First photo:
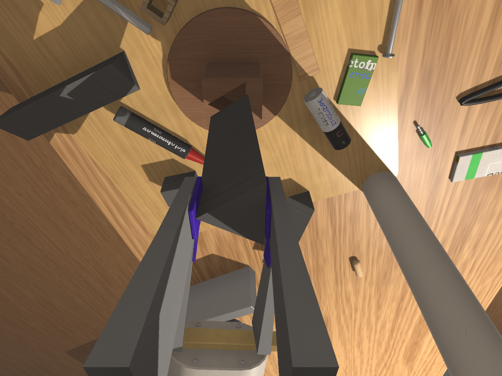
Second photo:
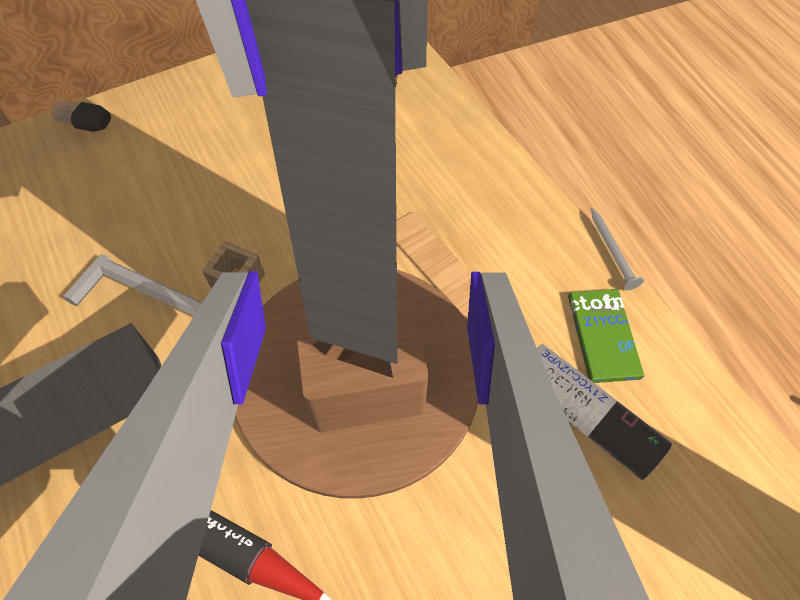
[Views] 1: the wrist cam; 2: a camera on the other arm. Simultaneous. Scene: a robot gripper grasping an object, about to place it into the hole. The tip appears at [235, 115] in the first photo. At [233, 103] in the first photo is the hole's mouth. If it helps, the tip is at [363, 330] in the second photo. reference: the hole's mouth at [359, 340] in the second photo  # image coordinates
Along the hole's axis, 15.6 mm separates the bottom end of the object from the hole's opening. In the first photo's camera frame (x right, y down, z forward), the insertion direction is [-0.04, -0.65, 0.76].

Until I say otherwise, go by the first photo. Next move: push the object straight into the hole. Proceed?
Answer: No. Swing the object's tail end 8° farther from the camera, pivoting on its tip. Move the object 2.2 mm left and 3.6 mm closer to the camera. Then guide it straight in.
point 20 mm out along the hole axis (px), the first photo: [233, 114]
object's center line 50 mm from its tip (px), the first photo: [237, 139]
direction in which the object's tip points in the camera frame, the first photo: [-0.06, -0.54, 0.84]
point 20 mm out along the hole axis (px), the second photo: [356, 317]
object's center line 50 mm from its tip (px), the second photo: [356, 242]
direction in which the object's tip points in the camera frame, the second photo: [0.00, 0.62, 0.78]
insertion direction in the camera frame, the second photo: [0.00, 0.51, 0.86]
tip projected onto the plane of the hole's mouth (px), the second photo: [365, 347]
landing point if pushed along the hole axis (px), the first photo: [235, 107]
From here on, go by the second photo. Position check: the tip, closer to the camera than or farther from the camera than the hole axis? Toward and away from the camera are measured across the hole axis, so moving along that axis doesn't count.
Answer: closer
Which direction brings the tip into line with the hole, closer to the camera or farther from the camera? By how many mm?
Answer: farther, 3.6 mm
